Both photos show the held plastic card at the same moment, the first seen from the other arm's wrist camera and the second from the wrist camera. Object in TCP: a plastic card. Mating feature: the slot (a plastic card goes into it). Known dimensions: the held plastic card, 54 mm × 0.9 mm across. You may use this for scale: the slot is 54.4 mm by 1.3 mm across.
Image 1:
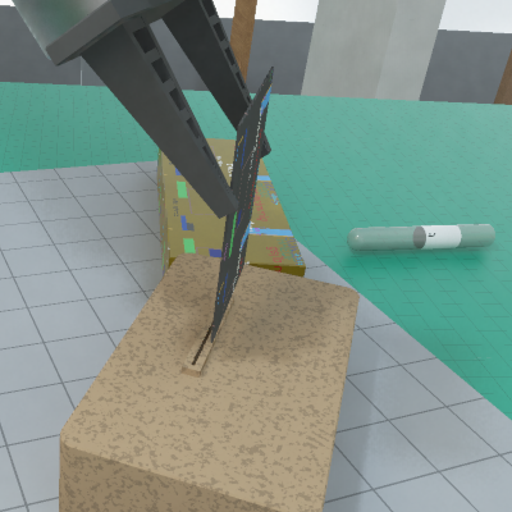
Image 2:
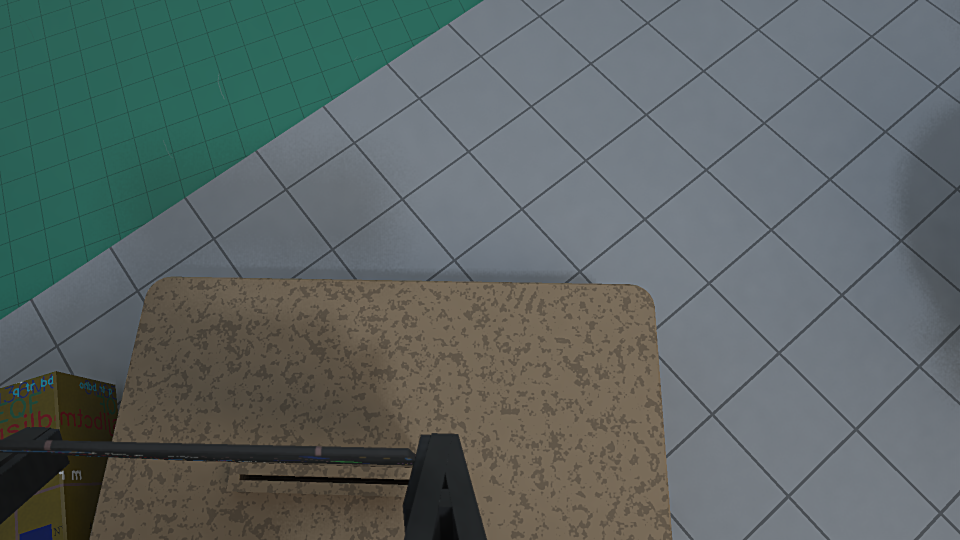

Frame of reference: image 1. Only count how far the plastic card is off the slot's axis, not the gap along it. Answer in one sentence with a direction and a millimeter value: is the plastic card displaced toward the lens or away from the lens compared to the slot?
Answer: It is displaced 5.7 mm away from the lens.
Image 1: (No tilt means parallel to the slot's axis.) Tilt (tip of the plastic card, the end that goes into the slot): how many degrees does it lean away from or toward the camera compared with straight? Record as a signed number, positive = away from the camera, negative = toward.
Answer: 6.0°
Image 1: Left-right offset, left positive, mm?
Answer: -5.2 mm
